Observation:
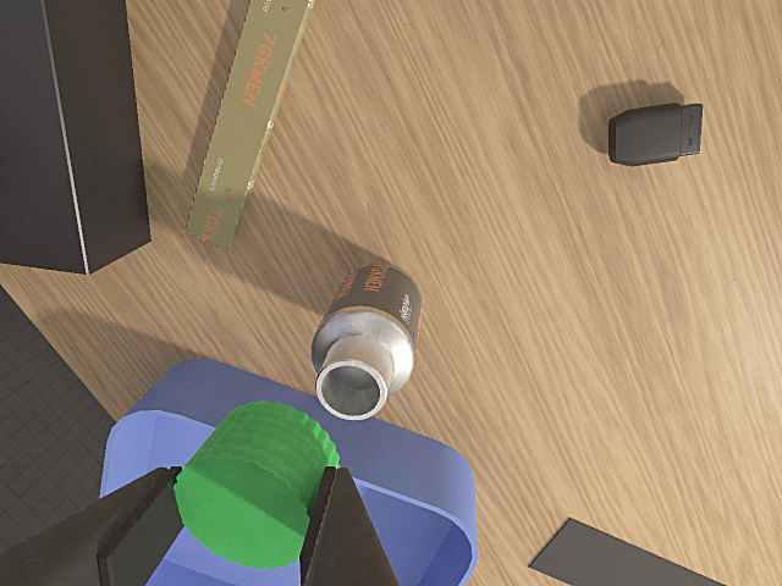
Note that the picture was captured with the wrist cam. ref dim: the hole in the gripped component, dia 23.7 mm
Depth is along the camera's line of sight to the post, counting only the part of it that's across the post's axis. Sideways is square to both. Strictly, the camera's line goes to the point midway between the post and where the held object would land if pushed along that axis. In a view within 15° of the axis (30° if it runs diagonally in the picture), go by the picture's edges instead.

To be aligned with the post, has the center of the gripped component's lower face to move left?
No
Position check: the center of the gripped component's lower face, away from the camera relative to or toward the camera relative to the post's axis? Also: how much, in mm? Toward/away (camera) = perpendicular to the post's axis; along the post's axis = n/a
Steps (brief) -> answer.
Leading end at (278, 454), post at (350, 391)
Gap along the axis ≈ 44.3 mm
Pushed straight on, it lands at (324, 355)
Its miss has a component of 23.9 px toward the camera
Scale that way ≈ 2.68 px/mm
Offset = 23.9 / 2.68 = 8.9 mm
Answer: 8.9 mm toward
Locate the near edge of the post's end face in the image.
(362, 363)
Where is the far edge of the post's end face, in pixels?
(339, 417)
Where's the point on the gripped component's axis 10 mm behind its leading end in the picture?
(258, 487)
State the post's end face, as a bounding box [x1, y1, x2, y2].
[316, 361, 385, 420]
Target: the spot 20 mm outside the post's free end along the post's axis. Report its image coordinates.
(336, 432)
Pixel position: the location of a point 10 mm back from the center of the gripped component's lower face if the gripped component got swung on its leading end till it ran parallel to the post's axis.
(262, 487)
